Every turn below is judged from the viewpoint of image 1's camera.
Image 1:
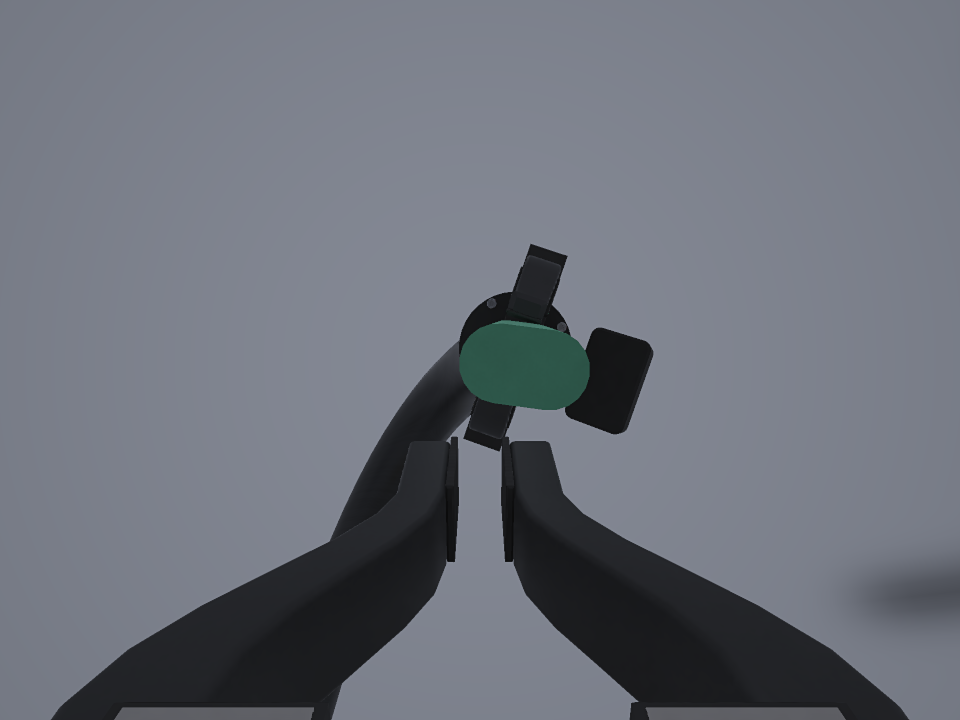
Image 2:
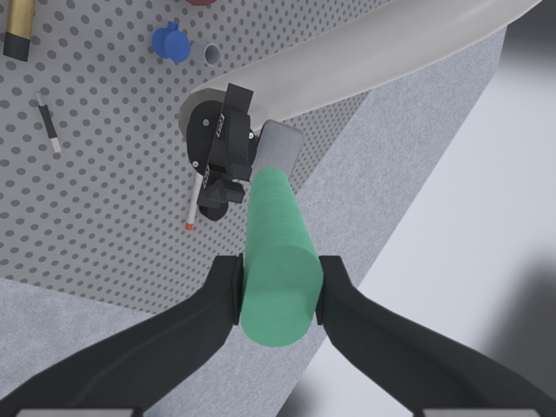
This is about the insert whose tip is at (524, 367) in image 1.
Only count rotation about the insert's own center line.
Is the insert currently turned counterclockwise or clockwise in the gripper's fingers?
Counterclockwise
